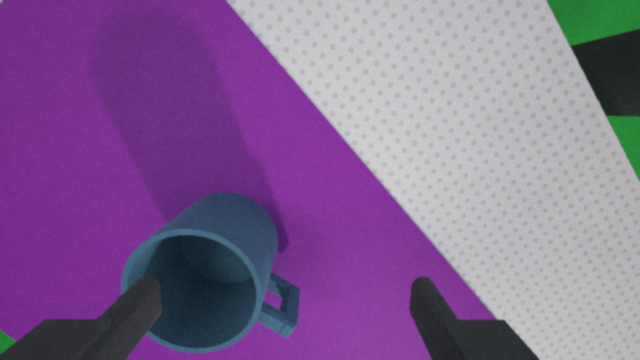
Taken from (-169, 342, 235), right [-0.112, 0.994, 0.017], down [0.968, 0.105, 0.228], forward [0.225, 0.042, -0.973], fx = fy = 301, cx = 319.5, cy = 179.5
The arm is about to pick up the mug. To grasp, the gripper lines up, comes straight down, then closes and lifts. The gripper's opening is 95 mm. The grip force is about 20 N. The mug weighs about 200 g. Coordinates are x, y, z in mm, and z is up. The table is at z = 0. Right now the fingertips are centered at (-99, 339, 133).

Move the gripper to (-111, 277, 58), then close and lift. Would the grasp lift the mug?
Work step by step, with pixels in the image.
Open fingertips: (118, 194) and (276, 195)
Their height above the table: 58 mm
Way in: clear.
Between the pads: nothing. They close 5 mm to the side of it.
Answer: No.

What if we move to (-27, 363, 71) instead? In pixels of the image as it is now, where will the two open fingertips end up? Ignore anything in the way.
(248, 339) and (396, 339)
